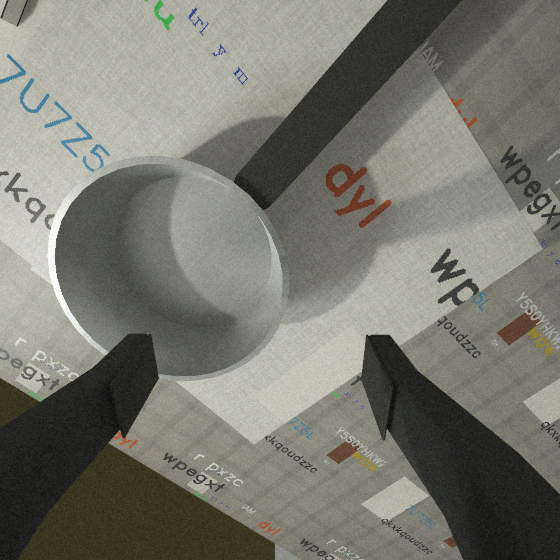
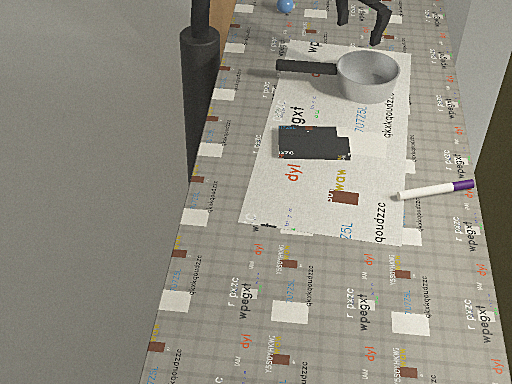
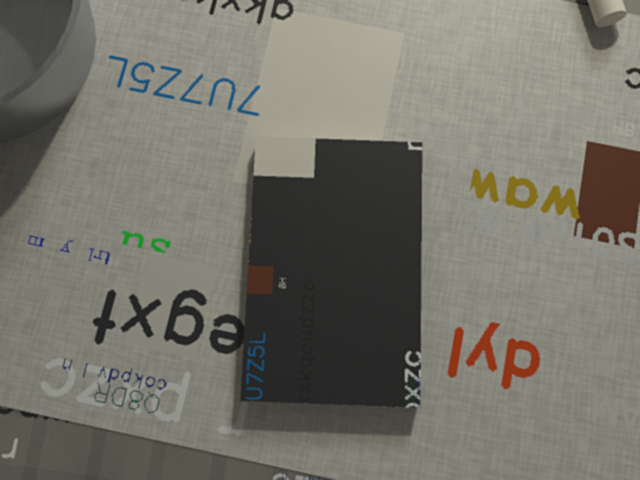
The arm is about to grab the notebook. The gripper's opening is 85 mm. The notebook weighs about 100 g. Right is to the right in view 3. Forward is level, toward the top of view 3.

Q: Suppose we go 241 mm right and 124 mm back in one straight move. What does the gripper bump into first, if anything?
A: Nothing
